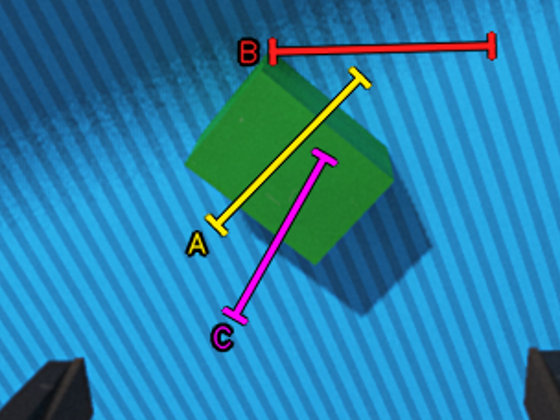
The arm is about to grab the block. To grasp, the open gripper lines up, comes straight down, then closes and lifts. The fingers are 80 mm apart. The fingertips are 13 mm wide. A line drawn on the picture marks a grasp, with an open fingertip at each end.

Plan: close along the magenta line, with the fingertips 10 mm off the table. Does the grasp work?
No.
